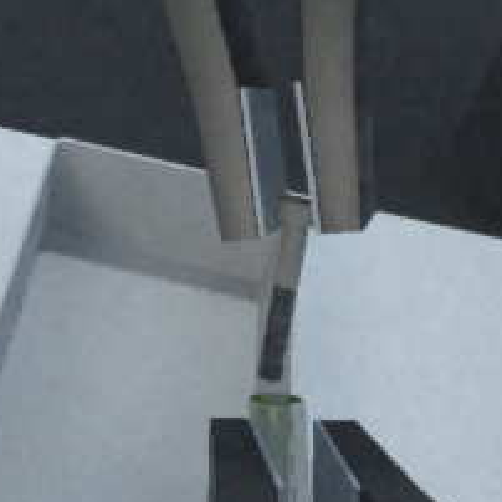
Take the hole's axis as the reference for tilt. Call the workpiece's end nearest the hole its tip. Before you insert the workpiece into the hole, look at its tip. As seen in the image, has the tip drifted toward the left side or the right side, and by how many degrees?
The left side, 12 degrees

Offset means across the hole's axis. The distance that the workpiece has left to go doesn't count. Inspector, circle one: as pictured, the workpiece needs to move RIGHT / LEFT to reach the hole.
Right

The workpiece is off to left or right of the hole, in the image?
Left

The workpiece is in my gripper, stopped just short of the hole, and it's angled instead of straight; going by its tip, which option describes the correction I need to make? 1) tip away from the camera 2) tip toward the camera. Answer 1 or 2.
2
